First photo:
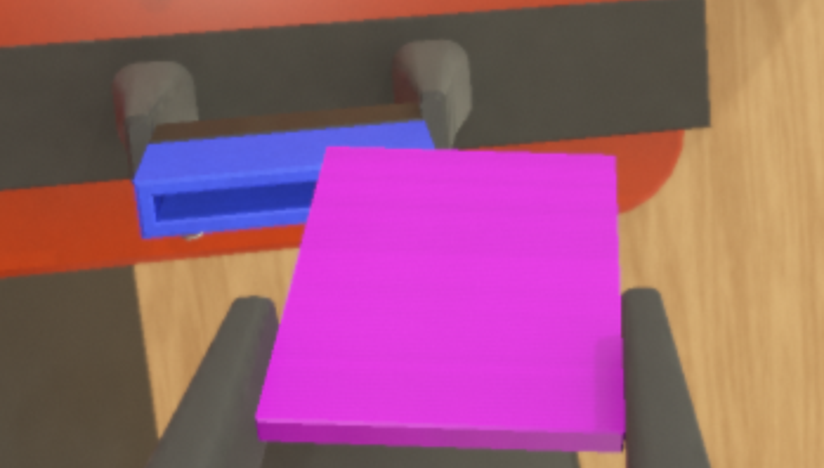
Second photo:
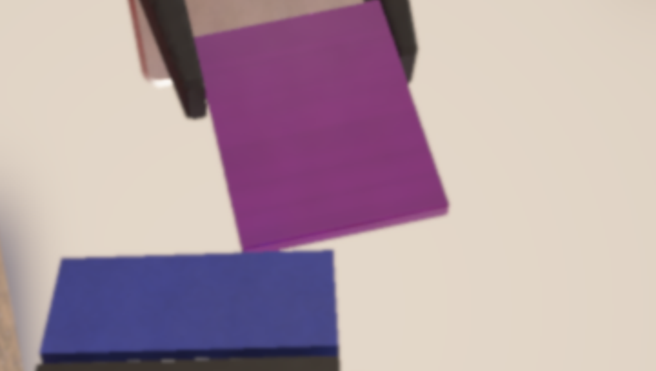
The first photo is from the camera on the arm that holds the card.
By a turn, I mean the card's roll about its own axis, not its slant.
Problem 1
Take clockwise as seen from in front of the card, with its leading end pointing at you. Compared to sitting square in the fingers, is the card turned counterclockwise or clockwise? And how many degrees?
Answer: Counterclockwise, 4°

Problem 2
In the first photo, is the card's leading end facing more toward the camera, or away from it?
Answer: Away

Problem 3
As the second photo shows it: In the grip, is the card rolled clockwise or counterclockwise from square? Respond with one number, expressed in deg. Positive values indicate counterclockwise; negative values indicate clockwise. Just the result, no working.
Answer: 4

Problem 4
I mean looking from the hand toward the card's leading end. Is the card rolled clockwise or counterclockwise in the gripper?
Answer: Clockwise

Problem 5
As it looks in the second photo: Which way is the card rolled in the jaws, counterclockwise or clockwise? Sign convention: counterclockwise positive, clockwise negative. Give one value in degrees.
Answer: 4
